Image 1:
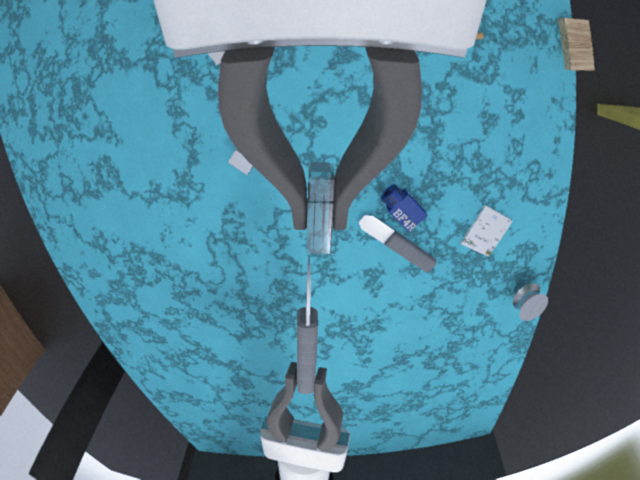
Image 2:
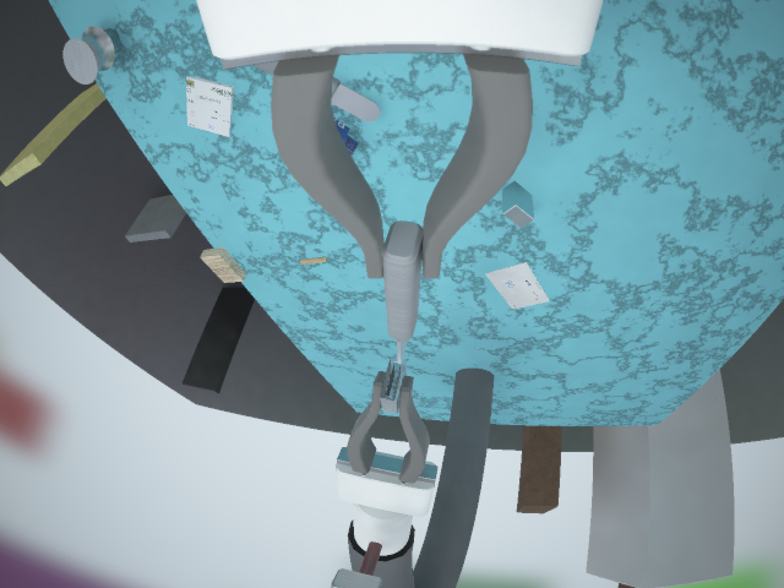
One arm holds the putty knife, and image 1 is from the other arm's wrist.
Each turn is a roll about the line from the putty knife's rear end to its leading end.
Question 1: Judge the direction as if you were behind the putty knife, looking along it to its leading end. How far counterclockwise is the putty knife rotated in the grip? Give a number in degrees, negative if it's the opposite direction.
-14

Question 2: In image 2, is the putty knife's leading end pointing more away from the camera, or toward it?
away
